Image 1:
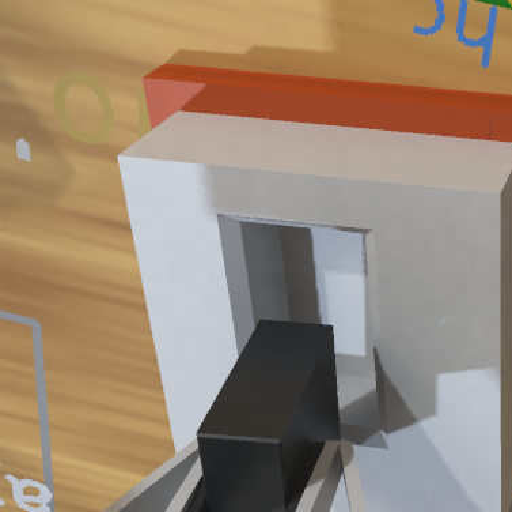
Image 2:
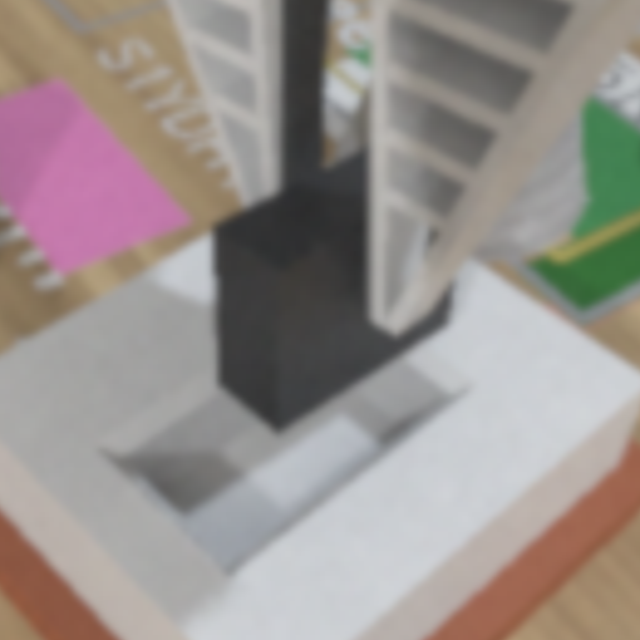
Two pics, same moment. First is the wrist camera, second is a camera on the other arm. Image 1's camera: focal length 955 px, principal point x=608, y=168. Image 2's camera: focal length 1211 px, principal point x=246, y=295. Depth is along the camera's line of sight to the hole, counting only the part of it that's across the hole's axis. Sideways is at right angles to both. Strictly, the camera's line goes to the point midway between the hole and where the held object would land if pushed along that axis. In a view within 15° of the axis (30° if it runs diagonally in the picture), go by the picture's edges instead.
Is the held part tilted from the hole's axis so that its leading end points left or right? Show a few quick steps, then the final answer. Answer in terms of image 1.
Leading end at x=303, y=394
10 mm back along its center line: x=278, y=450
If it were straight, that would be at x=270, y=448
The difference has a component of 8.2 px right
At about 8.31 px/mm, that's 8.2 / 8.31 = 1.0 mm
Its back end leans asin(1.0 / 10) = 6° that way, so its leading end points left
So: left
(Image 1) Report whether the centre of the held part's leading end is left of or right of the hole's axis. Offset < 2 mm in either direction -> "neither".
right
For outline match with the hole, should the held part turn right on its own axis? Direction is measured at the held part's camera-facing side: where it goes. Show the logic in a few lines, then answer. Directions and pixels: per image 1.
Across its leading end, its midline runs from x=269, y=392 to x=338, y=397
Matched to the hole, that would run from x=269, y=393 to x=338, y=396
So it's rolled about 2° right
So: no
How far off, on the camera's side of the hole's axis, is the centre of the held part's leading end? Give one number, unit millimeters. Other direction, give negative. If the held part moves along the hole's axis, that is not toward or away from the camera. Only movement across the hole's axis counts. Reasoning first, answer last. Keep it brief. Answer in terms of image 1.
Image 1: leading end at x=303, y=394, hole at x=307, y=337
Image 2: leading end at x=336, y=356, hole at x=291, y=413
Let g be the gap along the axis, d the offset away from image 1's camera, and s the offset to the right in image 1
s ≈ 3.6 mm
In image 1 it looks 6.3 mm out along the axis: 0.68 g + 0.73 d - 0.01 s = 6.3
In image 2 it looks 4.1 mm across the axis (right is positive): 0.95 d - 0.3 s = 4.1
Solving: g = 3.5 mm, d = 5.5 mm
So: -5.5
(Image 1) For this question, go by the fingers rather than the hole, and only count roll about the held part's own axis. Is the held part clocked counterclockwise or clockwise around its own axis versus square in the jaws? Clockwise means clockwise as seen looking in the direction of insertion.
clockwise
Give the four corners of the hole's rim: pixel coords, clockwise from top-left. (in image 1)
x=232, y=227, x=359, y=241, x=374, y=437, x=260, y=423
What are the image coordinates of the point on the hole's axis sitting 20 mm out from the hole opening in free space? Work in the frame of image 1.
x=236, y=443
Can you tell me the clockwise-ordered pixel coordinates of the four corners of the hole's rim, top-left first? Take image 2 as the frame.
x=120, y=445, x=341, y=298, x=453, y=382, x=230, y=552
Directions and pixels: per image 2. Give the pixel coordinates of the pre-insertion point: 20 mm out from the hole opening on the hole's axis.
x=303, y=271
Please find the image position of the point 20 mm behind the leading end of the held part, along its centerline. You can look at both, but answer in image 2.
x=343, y=196
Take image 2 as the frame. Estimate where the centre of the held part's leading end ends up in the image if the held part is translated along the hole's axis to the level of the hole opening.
x=333, y=379
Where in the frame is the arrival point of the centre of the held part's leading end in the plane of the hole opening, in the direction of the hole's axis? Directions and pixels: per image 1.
x=314, y=377
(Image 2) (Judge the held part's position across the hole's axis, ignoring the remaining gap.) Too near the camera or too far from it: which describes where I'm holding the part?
Too far from it.
